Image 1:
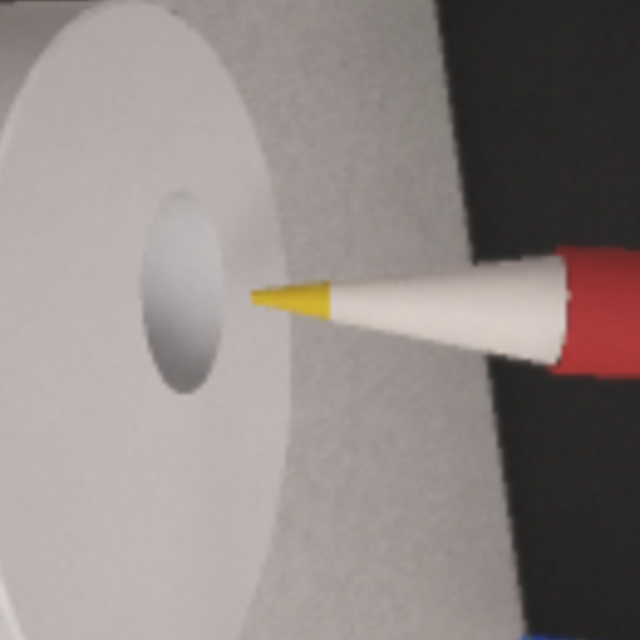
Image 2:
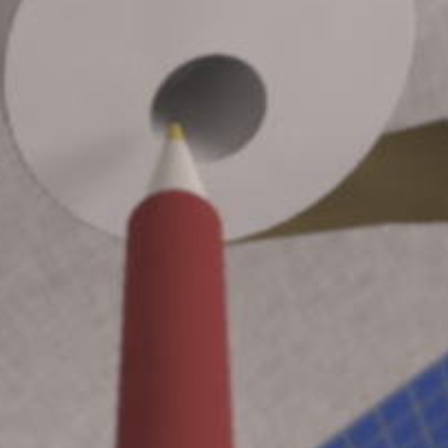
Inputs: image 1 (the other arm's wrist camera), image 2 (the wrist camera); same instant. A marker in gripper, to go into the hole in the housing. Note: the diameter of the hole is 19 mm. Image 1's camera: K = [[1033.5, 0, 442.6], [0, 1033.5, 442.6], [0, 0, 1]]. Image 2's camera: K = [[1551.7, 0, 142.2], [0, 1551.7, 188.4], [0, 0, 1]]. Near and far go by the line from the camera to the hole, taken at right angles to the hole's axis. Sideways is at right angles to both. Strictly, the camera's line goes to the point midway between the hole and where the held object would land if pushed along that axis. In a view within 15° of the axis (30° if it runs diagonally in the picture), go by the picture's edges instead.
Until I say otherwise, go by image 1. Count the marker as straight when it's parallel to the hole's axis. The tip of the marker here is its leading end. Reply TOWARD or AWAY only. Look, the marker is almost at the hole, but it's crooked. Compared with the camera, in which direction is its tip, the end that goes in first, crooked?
TOWARD
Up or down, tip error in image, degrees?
Up 2°
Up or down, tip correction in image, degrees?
Down 2°
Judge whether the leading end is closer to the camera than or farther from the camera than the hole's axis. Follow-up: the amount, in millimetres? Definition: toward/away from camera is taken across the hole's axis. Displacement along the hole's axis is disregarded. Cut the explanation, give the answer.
farther, 6.7 mm
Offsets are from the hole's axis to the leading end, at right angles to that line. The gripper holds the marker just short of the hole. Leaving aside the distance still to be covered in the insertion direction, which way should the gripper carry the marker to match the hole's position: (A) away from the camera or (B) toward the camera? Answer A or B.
B
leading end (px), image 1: (252, 296)
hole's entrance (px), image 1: (186, 293)
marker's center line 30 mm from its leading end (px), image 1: (547, 310)
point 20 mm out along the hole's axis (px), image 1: (394, 297)
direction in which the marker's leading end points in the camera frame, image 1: [-0.99, -0.03, -0.10]
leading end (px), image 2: (174, 127)
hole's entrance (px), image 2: (209, 109)
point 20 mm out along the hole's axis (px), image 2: (248, 171)
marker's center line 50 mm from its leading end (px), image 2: (174, 310)
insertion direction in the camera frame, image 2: [-0.25, -0.49, 0.84]
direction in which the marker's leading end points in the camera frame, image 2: [0.02, -0.49, 0.87]
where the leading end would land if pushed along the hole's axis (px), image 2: (167, 115)
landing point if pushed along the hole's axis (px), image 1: (214, 296)
